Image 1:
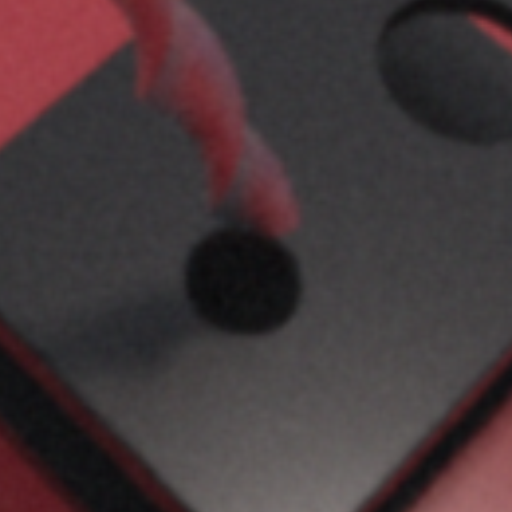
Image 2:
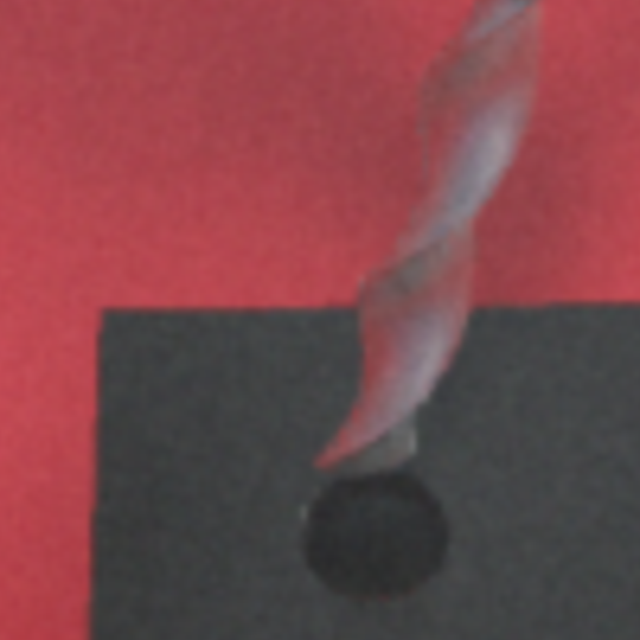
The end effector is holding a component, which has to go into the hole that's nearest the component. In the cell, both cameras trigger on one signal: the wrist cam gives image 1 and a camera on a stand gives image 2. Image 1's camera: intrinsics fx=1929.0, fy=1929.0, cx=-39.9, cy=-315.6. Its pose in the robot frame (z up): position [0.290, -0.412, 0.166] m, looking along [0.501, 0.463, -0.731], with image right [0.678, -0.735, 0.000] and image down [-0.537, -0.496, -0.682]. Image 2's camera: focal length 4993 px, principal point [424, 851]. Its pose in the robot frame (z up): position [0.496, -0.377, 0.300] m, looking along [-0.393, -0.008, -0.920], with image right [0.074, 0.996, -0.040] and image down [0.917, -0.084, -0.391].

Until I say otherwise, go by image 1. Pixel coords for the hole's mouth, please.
[243, 279]

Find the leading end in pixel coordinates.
[257, 215]

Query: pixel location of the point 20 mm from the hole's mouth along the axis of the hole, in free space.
[272, 151]

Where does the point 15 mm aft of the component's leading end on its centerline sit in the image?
[203, 116]

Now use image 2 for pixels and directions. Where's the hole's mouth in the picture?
[374, 532]

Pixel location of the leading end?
[366, 454]

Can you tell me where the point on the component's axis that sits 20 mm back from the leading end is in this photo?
[436, 222]

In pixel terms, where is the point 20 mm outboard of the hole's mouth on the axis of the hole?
[357, 379]

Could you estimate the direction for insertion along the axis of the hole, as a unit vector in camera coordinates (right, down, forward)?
[0.04, 0.39, 0.92]

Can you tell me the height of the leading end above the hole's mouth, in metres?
0.0105 m

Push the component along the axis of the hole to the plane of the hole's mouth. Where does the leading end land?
[374, 532]

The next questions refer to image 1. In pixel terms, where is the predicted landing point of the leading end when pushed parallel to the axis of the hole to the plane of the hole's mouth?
[242, 279]

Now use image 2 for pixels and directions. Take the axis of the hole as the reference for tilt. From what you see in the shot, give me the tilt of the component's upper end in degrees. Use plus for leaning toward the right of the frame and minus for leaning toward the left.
16°

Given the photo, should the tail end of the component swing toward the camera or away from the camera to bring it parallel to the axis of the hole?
toward

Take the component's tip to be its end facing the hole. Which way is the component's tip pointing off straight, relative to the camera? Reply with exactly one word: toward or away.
toward
